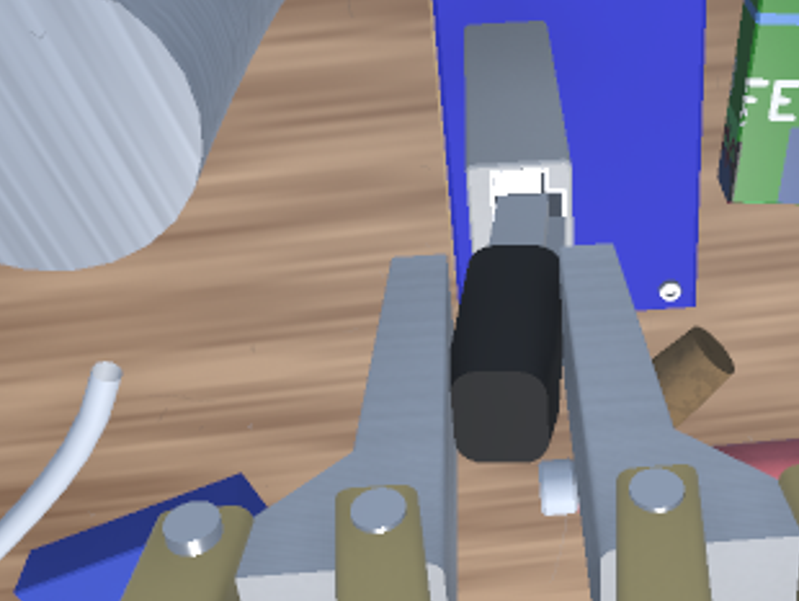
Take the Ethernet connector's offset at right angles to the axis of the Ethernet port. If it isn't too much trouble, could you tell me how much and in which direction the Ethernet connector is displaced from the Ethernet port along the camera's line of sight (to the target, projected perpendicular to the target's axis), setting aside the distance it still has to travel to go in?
1 mm toward the camera
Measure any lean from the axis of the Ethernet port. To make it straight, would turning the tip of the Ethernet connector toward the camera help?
Yes
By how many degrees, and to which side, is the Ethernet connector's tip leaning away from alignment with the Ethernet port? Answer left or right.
6.3 degrees, right
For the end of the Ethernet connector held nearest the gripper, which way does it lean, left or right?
left
